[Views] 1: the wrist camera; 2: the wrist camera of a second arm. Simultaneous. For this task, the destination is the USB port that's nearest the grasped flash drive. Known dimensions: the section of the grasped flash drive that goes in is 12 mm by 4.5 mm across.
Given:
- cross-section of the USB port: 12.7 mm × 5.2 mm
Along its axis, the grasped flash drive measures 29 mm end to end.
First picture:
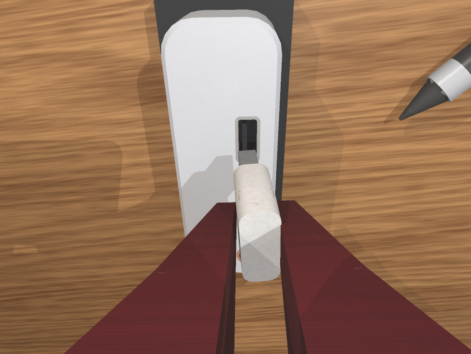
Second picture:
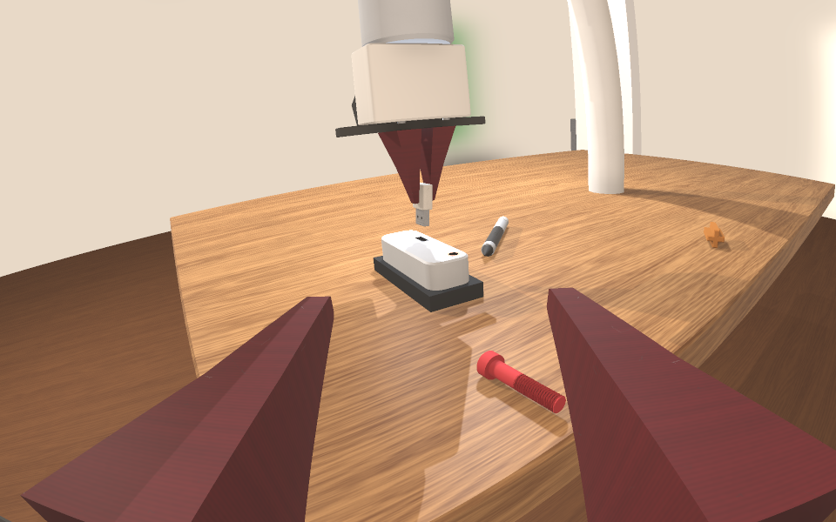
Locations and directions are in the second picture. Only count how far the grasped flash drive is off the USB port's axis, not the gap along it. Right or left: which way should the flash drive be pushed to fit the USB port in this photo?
It should be pushed to the left.
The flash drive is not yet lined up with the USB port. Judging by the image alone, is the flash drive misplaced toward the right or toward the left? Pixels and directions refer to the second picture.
Toward the right
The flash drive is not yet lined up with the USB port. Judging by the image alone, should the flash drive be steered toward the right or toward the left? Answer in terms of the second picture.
Toward the left
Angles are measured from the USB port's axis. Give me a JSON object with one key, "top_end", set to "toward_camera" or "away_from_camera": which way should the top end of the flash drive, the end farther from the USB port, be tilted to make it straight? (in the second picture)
{"top_end": "toward_camera"}
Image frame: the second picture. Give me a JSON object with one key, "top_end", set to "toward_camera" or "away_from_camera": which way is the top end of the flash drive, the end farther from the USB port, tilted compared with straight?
{"top_end": "away_from_camera"}
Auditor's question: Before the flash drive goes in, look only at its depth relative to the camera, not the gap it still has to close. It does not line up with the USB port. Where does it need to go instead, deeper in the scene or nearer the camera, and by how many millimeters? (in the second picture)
Deeper in the scene, 3 mm
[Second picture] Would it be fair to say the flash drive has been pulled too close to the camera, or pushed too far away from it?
pulled
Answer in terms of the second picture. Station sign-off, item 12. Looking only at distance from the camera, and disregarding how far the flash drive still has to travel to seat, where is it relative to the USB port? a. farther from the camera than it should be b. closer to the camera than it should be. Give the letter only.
b
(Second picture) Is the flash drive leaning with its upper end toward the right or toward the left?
Its upper end is leaning toward the right.
